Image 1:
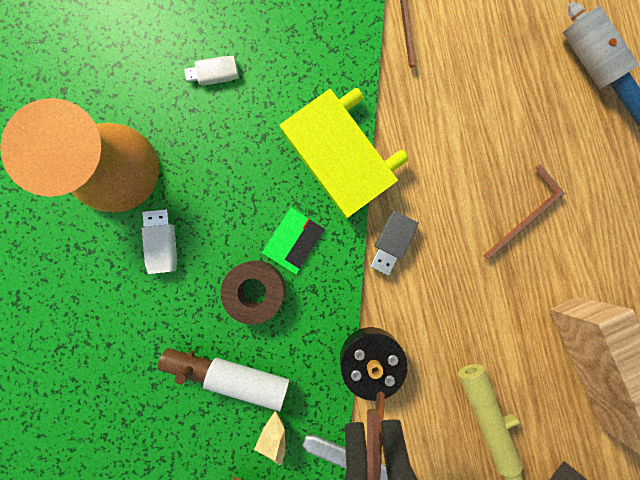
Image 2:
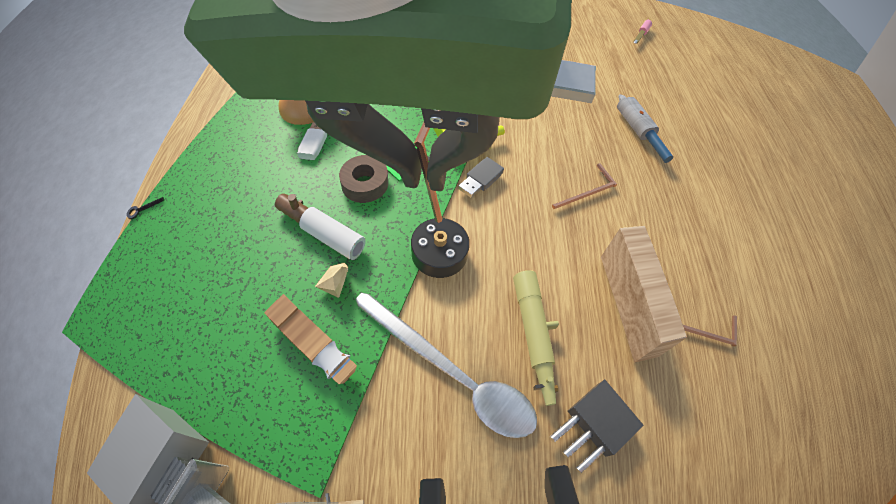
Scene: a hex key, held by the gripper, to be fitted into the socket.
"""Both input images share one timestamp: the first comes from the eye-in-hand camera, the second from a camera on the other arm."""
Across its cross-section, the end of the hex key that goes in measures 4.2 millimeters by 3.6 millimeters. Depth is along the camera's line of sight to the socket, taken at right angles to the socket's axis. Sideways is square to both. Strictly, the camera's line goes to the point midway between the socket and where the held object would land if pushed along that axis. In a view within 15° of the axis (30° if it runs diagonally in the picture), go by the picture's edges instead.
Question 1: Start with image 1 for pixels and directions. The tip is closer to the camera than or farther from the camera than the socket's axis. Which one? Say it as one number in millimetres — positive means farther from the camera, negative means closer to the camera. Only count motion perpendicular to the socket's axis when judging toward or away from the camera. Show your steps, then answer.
Image 1: tip at (380, 395), socket at (375, 371)
Image 2: tip at (439, 220), socket at (440, 236)
Let g be the gap along the axis, d the offset away from image 1's camera, and s the offset to the right in image 1
s ≈ -1.9 mm
In image 1 it looks 10.6 mm out along the axis: 0.38 g + 0.92 d + 0.01 s = 10.6
In image 2 it looks 9.0 mm out along the axis: 0.54 g - 0.83 d + 0.13 s = 9.0
Solving: g = 21.3 mm, d = 2.7 mm
Answer: +2.7
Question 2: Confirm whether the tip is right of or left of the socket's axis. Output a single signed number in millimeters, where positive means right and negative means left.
-1.9
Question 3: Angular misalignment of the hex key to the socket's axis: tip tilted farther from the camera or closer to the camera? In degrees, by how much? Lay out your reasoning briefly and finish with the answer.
Tip at (380, 395)
50 mm back along its center line: (375, 462)
If it were straight, that would be at (406, 465)
The difference has a component of 12.8 px closer to the camera
At about 3.09 px/mm, that's 12.8 / 3.09 = 4.1 mm
Its back end leans asin(4.1 / 50) = 5° that way, so its tip points farther from the camera
Answer: 5° farther
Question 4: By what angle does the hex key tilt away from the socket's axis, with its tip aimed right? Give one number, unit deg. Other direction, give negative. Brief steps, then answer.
Tip at (380, 395)
50 mm back along its center line: (375, 462)
If it were straight, that would be at (406, 465)
The difference has a component of 27.5 px left
At about 3.06 px/mm, that's 27.5 / 3.06 = 9.0 mm
Its back end leans asin(9.0 / 50) = 10° that way, so its tip points right
Answer: +10
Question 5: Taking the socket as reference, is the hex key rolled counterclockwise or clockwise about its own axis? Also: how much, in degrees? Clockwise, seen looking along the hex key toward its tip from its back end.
Hard to tell from this view: probably between 12° clockwise and 19° counterclockwise. A closer look or another angle would help.
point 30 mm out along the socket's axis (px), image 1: (385, 397)
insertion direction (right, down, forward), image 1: [-0.02, 0.03, 1.00]
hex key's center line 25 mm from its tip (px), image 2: (431, 191)
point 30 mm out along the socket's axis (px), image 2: (442, 207)
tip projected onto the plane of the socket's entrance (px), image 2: (437, 240)
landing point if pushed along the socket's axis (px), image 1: (374, 377)
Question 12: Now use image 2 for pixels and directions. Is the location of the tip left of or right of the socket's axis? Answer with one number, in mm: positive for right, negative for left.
-1.5
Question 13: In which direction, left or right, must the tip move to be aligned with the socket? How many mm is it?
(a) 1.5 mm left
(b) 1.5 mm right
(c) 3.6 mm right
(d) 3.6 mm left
b
